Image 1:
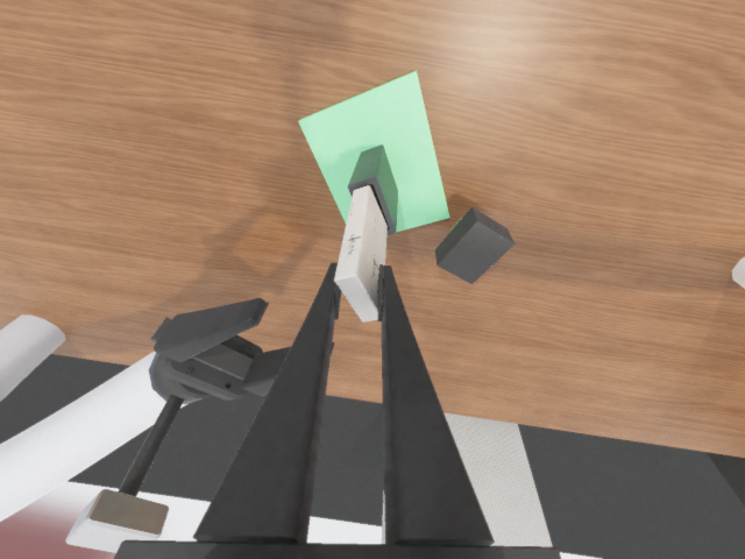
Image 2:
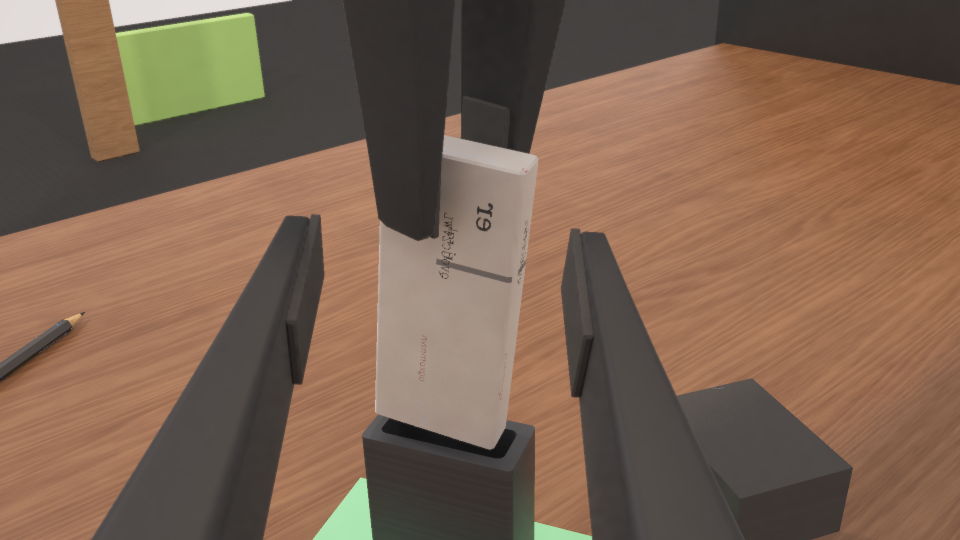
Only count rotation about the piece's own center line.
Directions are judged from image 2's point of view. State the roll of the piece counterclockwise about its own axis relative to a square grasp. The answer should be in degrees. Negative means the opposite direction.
25.4
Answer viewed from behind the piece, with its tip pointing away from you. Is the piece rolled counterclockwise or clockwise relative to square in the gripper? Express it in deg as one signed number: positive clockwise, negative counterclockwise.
-25.4
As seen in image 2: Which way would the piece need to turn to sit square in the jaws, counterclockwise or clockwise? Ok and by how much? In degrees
25.4° clockwise
